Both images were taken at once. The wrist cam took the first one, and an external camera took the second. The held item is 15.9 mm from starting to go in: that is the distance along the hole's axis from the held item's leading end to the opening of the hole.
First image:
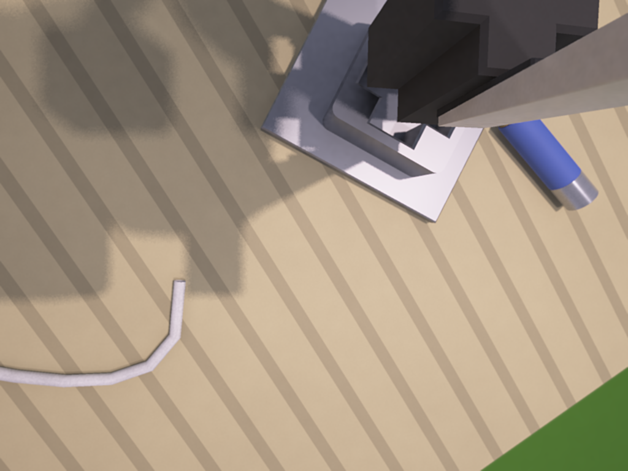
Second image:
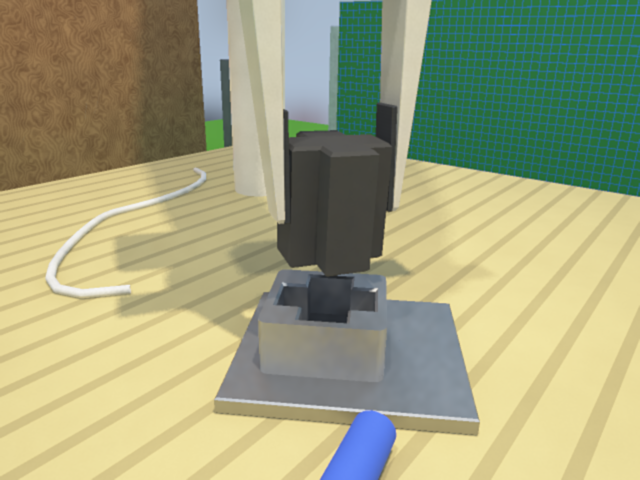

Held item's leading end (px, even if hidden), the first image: [423, 64]
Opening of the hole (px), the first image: [416, 87]
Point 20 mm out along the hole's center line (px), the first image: [442, 67]
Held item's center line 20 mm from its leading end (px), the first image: [457, 36]
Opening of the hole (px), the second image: [327, 296]
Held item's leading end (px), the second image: [329, 254]
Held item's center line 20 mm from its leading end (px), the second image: [331, 206]
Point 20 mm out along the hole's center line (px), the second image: [328, 249]
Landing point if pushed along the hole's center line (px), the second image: [328, 291]
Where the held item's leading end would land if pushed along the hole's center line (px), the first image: [405, 80]
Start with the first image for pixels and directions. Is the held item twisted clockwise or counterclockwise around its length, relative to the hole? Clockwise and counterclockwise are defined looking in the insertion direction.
Counterclockwise
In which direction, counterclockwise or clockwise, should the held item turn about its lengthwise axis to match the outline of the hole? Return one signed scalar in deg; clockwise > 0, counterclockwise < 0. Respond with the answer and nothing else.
26
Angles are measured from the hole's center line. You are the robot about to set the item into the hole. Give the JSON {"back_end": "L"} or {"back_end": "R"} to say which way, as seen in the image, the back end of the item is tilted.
{"back_end": "R"}
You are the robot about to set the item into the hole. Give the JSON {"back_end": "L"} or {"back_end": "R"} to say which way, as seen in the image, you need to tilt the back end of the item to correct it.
{"back_end": "L"}
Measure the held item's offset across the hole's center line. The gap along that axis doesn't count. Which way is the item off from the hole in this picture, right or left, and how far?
Left, 4.2 mm
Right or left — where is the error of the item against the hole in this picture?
Left
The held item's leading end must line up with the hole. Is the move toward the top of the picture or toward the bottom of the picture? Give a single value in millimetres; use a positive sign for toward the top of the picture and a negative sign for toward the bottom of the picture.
-2.1
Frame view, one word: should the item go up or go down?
down
